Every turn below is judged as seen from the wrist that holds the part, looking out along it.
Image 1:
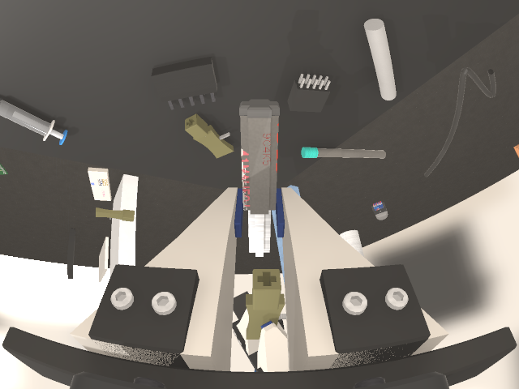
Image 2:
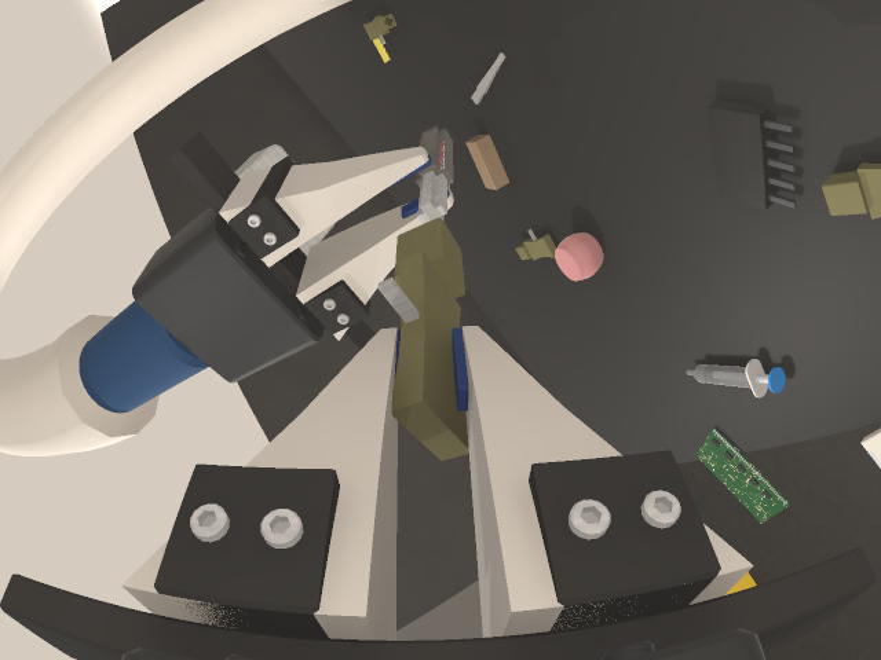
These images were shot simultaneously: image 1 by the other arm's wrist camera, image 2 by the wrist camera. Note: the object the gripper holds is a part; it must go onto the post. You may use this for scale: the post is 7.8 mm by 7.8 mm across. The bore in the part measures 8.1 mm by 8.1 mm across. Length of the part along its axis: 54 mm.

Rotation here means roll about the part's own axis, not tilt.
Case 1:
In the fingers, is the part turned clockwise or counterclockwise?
Counterclockwise
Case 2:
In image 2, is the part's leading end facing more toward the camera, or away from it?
Away
